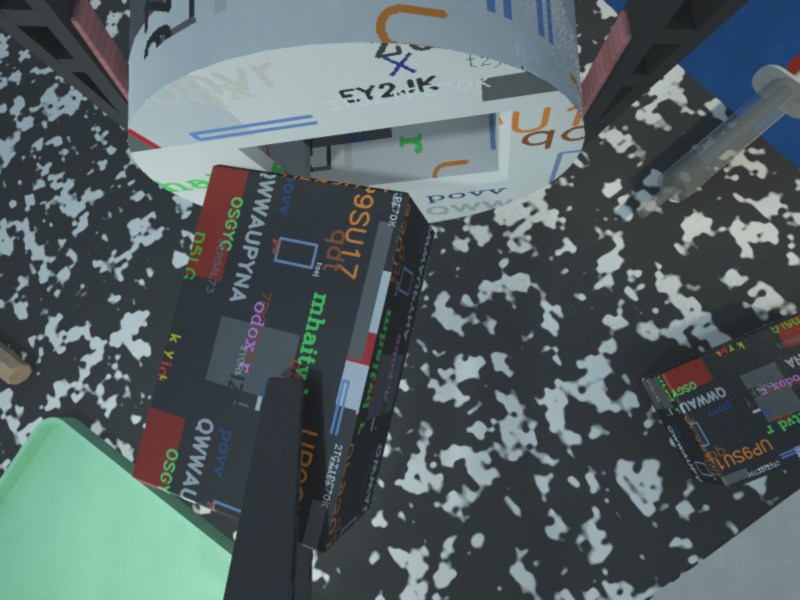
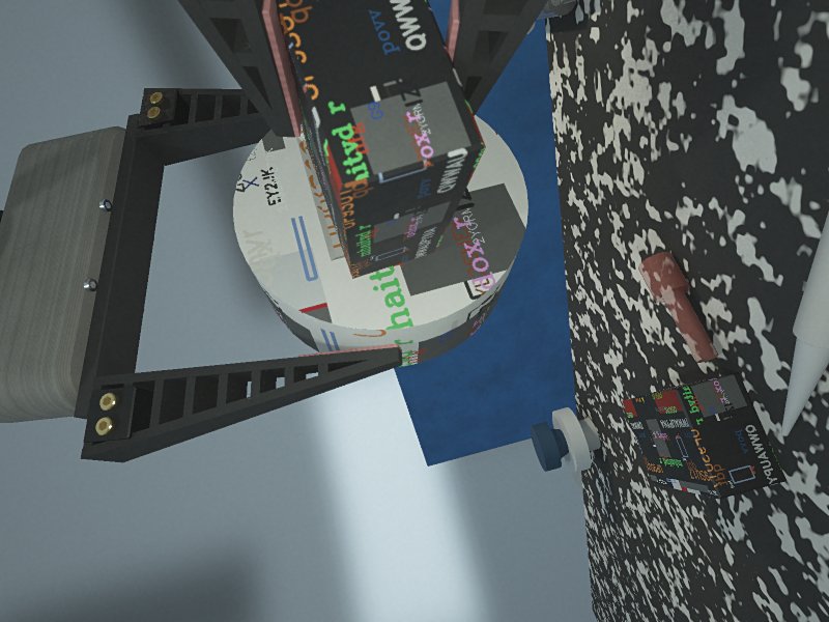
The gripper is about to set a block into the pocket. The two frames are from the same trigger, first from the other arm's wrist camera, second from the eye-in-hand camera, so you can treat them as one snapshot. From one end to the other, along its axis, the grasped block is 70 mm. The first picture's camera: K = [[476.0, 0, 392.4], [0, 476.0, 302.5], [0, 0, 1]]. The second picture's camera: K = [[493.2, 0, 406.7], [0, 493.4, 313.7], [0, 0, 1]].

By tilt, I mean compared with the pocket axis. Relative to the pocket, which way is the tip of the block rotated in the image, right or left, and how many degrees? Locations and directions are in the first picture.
Right, 15 degrees

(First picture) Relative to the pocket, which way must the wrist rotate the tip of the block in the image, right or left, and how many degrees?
Left, 15 degrees

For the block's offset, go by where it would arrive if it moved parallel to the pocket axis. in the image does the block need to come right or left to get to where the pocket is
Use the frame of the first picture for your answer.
right

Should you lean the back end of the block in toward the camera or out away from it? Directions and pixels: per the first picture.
toward

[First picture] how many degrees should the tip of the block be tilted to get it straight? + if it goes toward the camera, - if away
-4°

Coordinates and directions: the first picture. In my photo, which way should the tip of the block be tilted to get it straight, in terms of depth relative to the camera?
Away from the camera

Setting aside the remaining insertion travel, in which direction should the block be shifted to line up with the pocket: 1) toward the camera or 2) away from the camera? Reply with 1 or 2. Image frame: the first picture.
1

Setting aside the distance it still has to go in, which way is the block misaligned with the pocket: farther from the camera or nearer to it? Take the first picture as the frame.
Farther
